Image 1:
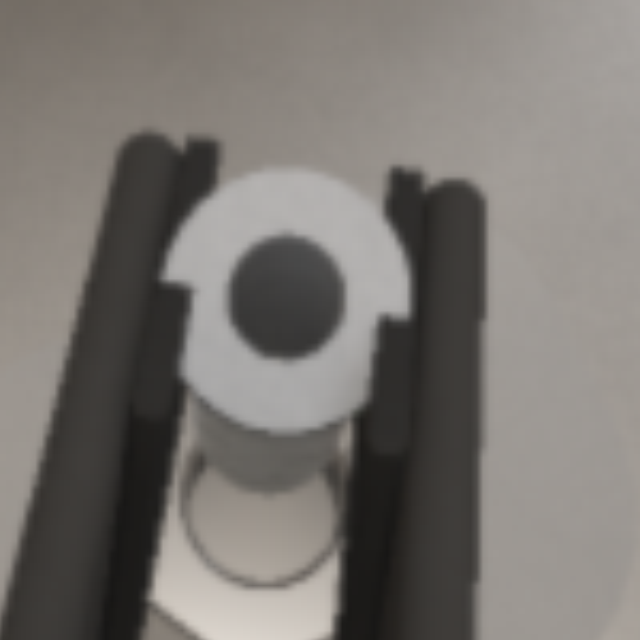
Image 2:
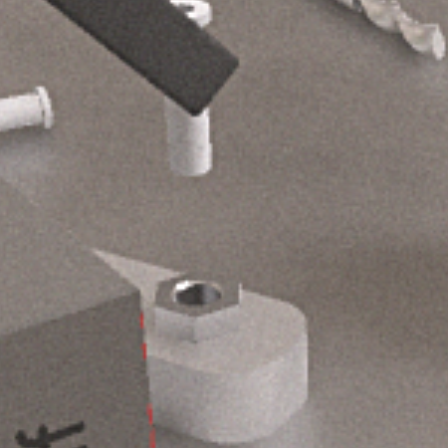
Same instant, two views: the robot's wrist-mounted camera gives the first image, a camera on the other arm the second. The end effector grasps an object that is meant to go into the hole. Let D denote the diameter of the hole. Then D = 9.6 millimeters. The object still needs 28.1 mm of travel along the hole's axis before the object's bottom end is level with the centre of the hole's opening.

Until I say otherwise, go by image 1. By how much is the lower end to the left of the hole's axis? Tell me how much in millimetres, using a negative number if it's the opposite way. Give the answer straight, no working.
0.4

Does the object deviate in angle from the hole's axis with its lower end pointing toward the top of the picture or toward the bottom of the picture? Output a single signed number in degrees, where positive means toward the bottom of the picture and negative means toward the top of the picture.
0
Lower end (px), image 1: (269, 411)
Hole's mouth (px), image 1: (265, 494)
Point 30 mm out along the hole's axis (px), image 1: (278, 417)
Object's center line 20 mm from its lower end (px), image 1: (279, 344)
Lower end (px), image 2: (190, 166)
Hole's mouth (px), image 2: (197, 293)
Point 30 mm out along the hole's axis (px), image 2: (188, 159)
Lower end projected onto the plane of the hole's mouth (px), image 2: (198, 291)
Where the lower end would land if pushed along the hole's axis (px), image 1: (258, 483)
